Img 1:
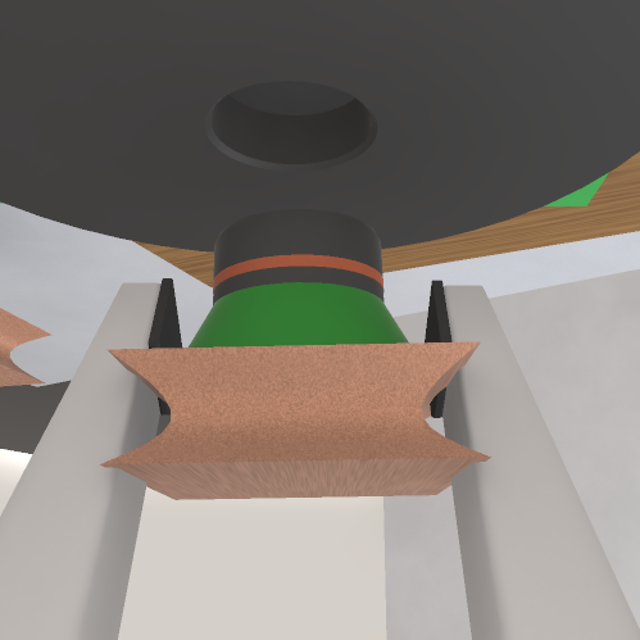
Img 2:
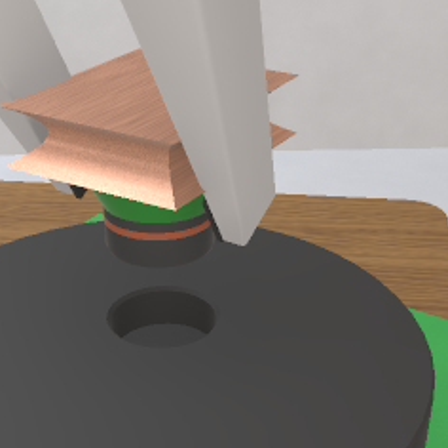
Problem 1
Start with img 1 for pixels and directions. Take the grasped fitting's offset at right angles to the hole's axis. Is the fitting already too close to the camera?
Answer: No
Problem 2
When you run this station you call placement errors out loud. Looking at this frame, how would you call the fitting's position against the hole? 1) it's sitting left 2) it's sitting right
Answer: 2
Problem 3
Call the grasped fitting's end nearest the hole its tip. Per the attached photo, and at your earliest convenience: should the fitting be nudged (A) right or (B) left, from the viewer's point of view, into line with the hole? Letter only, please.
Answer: B
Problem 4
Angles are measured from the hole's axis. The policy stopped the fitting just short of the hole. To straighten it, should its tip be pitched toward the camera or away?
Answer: Its tip should be pitched away from the camera.
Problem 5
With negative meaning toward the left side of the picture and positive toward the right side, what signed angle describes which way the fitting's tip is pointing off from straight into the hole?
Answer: -1.7°
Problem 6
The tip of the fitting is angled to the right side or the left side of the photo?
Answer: It is angled to the left side.
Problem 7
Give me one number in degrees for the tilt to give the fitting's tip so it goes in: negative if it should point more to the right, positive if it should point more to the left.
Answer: -1.7°
